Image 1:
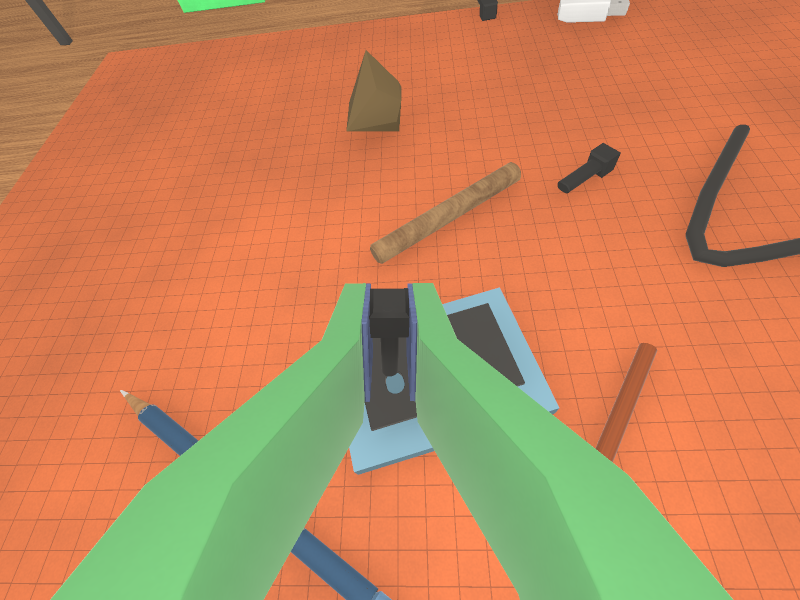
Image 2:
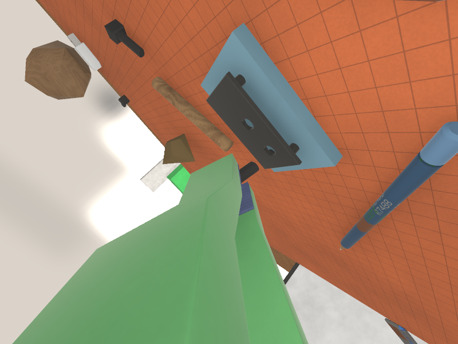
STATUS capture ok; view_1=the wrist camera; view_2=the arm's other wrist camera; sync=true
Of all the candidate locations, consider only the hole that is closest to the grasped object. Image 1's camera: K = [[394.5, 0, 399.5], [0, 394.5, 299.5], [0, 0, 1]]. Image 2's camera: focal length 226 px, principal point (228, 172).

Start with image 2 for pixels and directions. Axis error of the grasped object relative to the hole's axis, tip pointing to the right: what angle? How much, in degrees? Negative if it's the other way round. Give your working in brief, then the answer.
Tip at (255, 165)
10 mm back along its center line: (239, 176)
If it were straight, that would be at (242, 179)
The difference has a component of 4.0 px to the left
At about 2.04 px/mm, that's 4.0 / 2.04 = 2.0 mm
Its tail end leans asin(2.0 / 10) = 12° that way, so its tip points to the right
=> 12
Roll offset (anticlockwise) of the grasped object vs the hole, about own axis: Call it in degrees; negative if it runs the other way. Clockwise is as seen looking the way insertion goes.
-13
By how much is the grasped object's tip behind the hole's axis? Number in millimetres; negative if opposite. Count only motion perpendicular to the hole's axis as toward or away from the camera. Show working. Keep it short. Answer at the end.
Image 2: tip at (255, 165), hole at (269, 151)
Image 1: tip at (389, 367), hole at (394, 381)
Let g be the gap along the axis, d the offset away from image 2's camera, and s the offset to the right in image 2
s ≈ -0.3 mm
In image 2 it looks 9.9 mm out along the axis: 0.88 g + 0.47 d = 9.9
In image 1 it looks 4.7 mm out along the axis: 0.35 g + 0.91 d - 0.22 s = 4.7
Solving: g = 10.7 mm, d = 1.0 mm
=> 1.0
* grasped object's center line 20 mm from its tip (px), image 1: (389, 328)
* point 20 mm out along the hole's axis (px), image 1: (386, 358)
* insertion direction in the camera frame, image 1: [0.11, 0.51, 0.85]
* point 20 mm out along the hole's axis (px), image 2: (244, 178)
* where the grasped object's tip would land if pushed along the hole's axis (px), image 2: (268, 151)
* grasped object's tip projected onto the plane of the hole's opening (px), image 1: (393, 378)
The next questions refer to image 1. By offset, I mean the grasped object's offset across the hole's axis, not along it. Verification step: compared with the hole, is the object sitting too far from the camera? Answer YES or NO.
YES
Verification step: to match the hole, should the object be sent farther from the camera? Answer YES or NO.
NO
